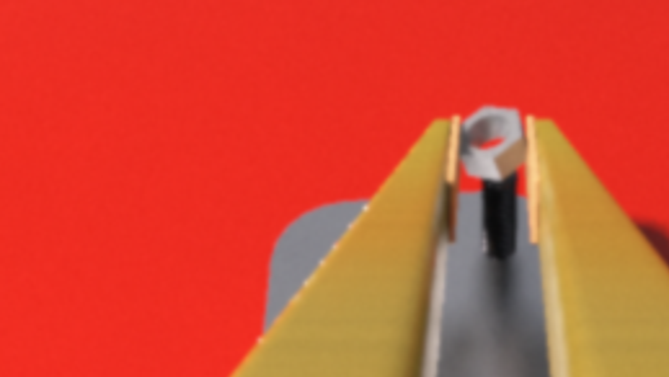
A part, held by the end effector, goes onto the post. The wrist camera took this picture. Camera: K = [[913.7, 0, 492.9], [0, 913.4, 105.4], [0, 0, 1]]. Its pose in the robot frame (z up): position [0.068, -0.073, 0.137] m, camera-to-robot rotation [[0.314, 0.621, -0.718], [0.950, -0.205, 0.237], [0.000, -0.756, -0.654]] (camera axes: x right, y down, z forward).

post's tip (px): [499, 173]
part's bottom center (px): [497, 154]
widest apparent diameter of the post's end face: 37 px
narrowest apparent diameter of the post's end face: 26 px
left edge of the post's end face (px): [481, 173]
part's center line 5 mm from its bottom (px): [488, 132]
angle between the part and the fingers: 67.9°
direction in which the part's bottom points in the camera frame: [0.27, 0.69, 0.67]
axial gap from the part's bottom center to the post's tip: 5.3 mm
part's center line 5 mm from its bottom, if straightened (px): [497, 130]
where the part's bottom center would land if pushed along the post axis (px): [497, 179]
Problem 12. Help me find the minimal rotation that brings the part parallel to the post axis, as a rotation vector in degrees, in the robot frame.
[-16, 2, 0]
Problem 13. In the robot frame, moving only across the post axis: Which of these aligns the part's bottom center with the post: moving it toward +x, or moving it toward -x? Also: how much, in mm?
-x, 1.2 mm
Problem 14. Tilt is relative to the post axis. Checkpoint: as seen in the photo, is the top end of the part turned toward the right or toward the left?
left
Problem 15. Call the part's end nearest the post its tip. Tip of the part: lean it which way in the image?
Left
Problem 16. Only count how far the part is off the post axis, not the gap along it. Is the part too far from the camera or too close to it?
Too close to the camera, by 1.4 mm.
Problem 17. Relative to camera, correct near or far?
Far
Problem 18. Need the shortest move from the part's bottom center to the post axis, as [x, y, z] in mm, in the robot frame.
[-1.2, 0.8, 0.0]
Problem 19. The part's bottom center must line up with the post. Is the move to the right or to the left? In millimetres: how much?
right, 0.3 mm
